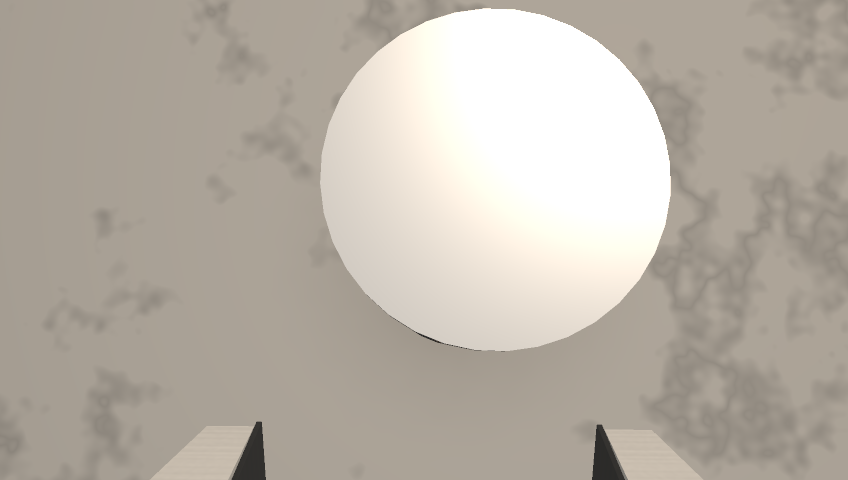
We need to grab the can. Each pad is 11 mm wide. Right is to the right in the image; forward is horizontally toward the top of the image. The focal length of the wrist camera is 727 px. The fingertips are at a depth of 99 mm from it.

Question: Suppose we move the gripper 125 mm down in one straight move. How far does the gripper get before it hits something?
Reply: All the way
